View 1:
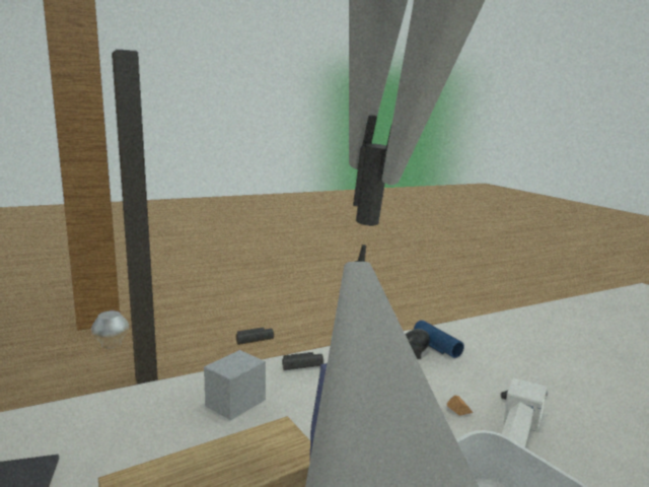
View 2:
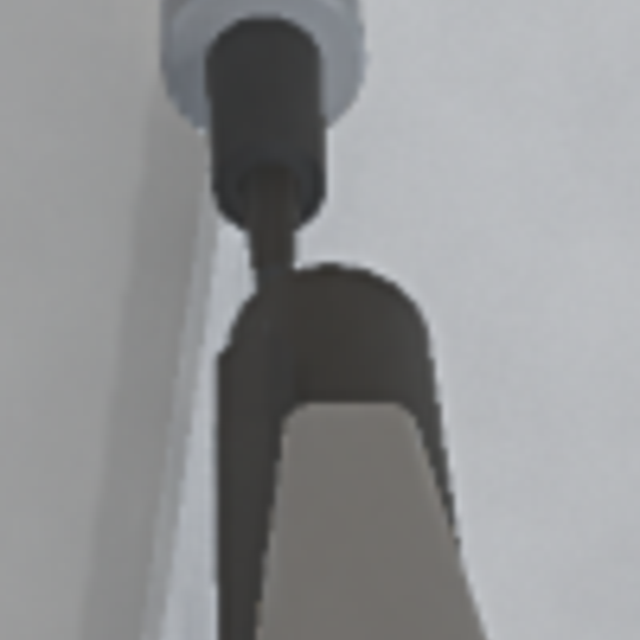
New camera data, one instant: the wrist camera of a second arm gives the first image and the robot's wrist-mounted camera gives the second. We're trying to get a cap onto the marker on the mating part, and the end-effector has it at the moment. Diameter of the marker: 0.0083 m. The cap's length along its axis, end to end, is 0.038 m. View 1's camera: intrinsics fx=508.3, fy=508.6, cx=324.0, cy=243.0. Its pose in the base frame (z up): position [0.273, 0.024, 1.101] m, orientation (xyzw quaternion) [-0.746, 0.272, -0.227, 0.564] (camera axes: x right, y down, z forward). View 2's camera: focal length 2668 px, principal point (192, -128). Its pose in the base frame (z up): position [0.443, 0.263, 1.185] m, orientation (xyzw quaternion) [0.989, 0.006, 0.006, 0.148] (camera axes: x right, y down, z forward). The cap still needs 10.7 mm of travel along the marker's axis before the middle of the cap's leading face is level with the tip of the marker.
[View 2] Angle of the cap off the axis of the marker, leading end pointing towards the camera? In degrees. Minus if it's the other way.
-3
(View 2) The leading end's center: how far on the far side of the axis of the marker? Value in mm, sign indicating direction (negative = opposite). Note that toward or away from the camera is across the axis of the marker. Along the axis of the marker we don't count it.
-2.9
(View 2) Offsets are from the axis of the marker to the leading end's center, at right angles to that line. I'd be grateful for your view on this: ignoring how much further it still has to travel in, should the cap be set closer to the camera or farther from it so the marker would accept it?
farther
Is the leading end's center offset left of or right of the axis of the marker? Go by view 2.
right
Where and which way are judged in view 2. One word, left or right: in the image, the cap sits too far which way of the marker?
right
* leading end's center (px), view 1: (367, 222)
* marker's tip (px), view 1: (364, 245)
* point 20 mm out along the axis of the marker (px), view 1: (371, 207)
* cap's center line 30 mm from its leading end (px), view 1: (375, 162)
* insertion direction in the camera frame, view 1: [-0.14, 0.91, 0.38]
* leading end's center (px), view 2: (328, 347)
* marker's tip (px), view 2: (274, 282)
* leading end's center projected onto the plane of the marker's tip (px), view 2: (320, 239)
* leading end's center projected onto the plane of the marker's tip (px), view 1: (363, 242)
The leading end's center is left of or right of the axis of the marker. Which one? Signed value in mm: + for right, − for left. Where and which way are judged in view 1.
-0.6
